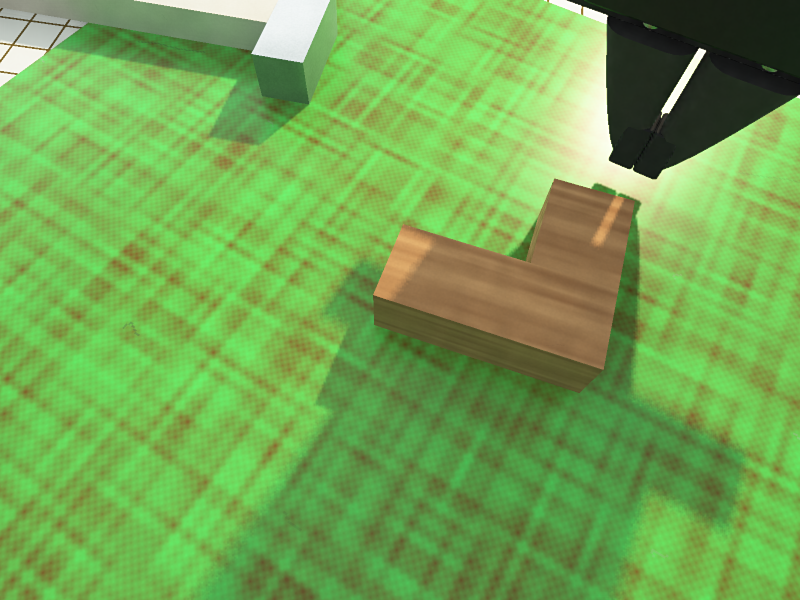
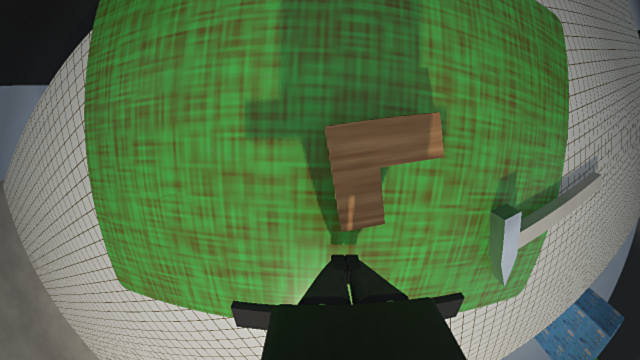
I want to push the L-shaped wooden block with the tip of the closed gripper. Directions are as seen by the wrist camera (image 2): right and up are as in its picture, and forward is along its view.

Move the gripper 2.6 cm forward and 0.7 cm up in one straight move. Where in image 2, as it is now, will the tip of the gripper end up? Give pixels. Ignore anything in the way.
(341, 243)

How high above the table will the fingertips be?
-1.6 cm

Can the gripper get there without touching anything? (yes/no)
no

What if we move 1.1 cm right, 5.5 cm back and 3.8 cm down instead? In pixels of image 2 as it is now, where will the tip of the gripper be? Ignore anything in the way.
(369, 349)

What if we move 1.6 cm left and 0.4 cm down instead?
(322, 266)
